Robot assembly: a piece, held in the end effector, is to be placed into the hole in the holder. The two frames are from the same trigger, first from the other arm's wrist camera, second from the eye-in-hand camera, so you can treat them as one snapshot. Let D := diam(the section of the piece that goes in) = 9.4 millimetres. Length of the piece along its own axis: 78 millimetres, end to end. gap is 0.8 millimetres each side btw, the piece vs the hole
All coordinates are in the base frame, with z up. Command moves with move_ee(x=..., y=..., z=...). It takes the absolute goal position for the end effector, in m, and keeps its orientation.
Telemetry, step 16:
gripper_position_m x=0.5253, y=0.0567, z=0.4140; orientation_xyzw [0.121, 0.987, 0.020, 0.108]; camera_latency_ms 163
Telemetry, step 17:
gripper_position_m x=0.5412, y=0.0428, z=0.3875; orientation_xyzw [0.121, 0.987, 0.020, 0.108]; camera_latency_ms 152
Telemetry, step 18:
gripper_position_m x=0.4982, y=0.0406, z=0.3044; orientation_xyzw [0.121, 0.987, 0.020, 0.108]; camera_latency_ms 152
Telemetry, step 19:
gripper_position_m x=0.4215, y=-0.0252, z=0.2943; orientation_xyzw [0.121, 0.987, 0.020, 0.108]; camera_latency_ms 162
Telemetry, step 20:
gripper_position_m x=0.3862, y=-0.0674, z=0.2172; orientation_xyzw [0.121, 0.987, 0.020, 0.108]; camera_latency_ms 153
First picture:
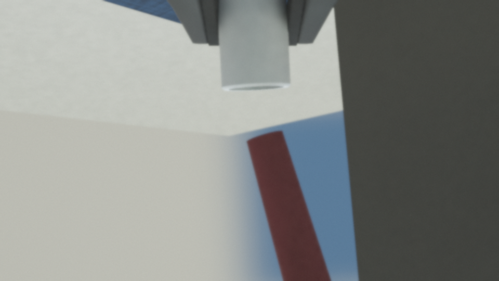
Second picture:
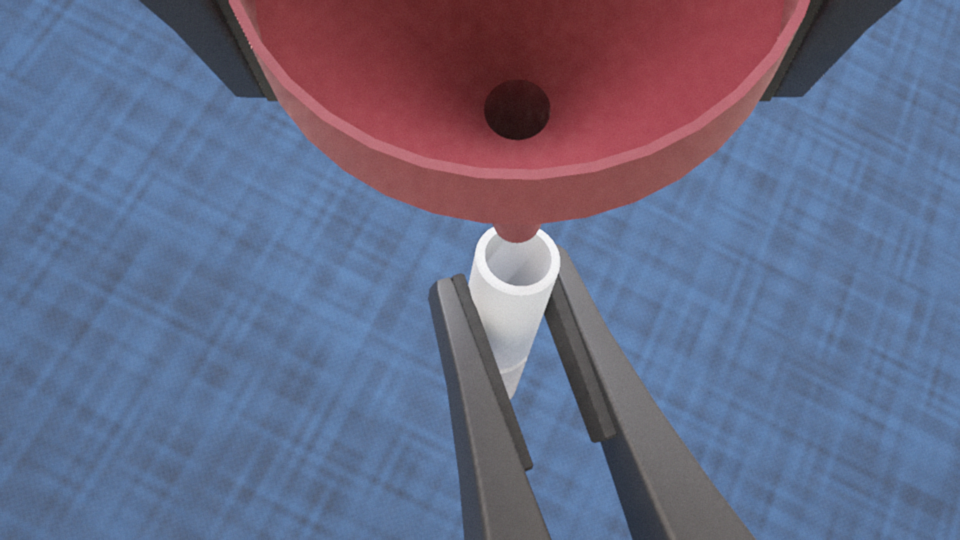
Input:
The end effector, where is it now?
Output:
x=0.3862, y=-0.0674, z=0.2172
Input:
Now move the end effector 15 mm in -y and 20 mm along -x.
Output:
move_ee(x=0.3662, y=-0.0824, z=0.2172)
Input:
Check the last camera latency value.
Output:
153 ms
